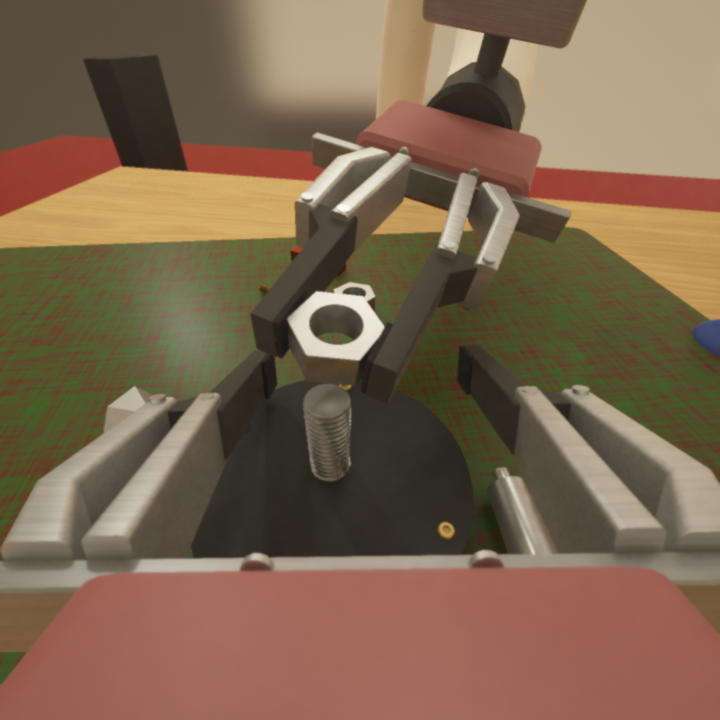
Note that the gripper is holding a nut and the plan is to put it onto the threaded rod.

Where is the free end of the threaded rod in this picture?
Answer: (326, 399)

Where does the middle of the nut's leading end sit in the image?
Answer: (334, 351)

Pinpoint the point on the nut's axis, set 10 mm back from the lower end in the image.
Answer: (335, 331)

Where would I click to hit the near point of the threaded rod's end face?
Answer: (327, 416)

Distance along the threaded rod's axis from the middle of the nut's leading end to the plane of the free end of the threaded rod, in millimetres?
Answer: 12.8 mm

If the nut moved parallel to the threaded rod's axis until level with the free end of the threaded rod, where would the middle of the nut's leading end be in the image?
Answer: (335, 379)

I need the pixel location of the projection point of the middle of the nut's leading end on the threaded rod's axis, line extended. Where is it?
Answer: (325, 371)

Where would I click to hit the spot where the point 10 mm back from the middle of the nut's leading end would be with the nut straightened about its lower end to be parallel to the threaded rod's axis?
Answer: (333, 327)

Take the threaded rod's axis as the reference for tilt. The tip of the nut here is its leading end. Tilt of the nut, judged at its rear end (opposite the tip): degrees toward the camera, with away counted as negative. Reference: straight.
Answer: 12°

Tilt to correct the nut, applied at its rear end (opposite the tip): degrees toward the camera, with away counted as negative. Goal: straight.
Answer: -12°

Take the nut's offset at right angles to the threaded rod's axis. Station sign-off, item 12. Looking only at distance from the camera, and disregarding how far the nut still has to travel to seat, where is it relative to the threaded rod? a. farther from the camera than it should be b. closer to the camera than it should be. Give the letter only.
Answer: a

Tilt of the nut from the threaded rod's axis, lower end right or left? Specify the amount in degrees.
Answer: Left, 4°
